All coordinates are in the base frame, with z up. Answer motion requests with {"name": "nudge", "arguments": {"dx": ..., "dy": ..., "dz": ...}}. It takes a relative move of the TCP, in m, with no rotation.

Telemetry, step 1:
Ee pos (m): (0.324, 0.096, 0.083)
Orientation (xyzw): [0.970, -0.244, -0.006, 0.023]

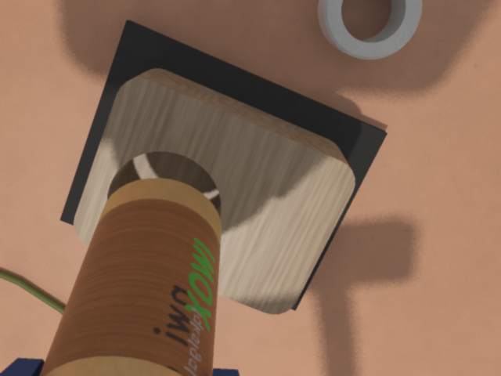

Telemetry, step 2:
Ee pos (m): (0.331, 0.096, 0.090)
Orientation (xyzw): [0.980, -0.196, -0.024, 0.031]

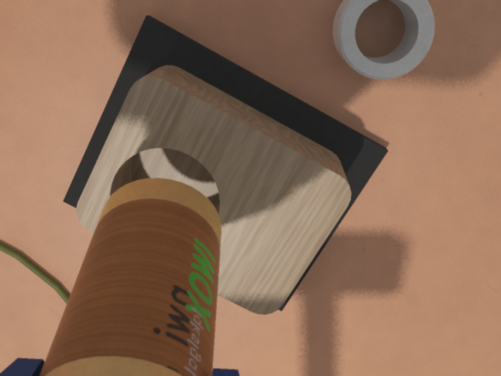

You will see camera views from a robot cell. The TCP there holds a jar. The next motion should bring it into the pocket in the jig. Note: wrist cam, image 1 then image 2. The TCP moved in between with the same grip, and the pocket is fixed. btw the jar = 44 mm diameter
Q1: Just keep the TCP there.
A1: {"name": "nudge", "arguments": {"dx": 0.000, "dy": 0.000, "dz": 0.000}}

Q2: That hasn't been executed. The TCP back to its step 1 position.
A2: {"name": "nudge", "arguments": {"dx": -0.007, "dy": 0.000, "dz": -0.007}}
